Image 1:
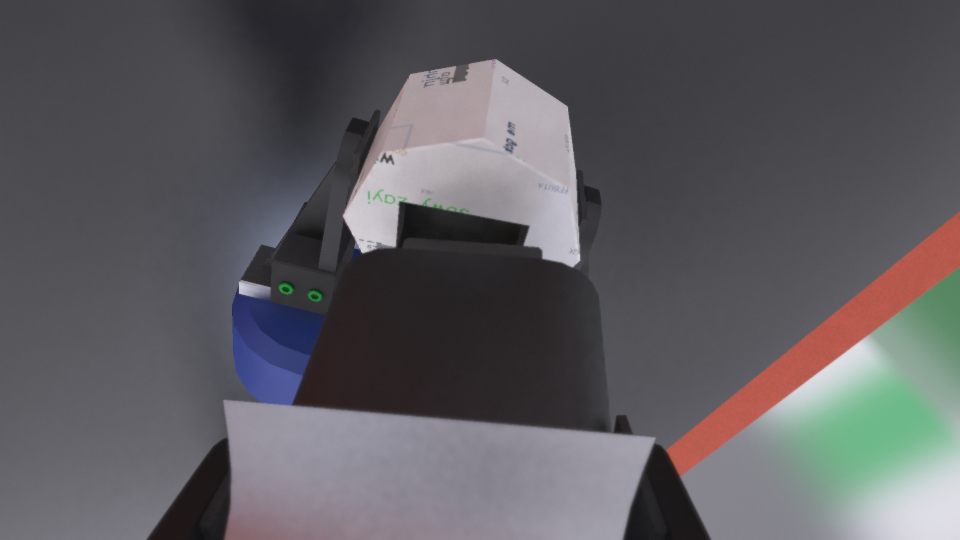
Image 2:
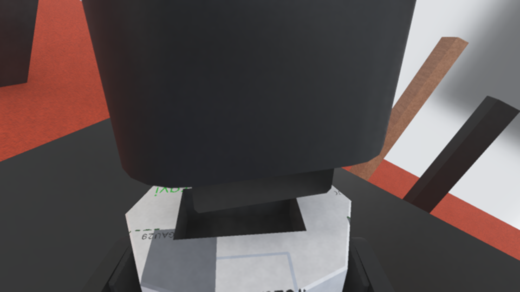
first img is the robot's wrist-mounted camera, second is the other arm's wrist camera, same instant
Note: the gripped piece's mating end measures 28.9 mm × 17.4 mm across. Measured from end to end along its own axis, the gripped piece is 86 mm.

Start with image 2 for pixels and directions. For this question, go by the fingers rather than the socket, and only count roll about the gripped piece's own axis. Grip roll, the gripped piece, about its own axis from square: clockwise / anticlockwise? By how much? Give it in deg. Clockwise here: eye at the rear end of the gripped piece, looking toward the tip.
0.3 degrees clockwise
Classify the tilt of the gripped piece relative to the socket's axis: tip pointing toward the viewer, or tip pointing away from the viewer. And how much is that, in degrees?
2.4 degrees toward
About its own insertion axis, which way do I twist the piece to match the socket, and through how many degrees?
Clockwise, through 8.6 degrees.
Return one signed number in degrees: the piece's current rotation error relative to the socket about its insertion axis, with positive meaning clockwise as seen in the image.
-8.6
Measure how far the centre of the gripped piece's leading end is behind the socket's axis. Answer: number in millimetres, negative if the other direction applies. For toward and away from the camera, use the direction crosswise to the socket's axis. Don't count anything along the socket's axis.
0
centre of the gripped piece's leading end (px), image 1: [473, 270]
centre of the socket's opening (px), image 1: [459, 241]
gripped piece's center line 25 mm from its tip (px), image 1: [460, 362]
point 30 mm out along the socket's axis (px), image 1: [441, 348]
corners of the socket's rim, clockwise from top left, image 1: [399, 200], [530, 225], [513, 278], [394, 256]
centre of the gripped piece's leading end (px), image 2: [256, 180]
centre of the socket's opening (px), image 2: [239, 208]
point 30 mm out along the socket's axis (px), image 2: [236, 89]
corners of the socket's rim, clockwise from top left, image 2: [182, 188], [291, 183], [306, 231], [172, 240]
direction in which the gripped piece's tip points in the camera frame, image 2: [-0.01, 0.88, 0.47]
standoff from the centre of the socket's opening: 8 mm
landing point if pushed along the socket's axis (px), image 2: [256, 207]
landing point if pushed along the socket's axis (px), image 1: [476, 245]
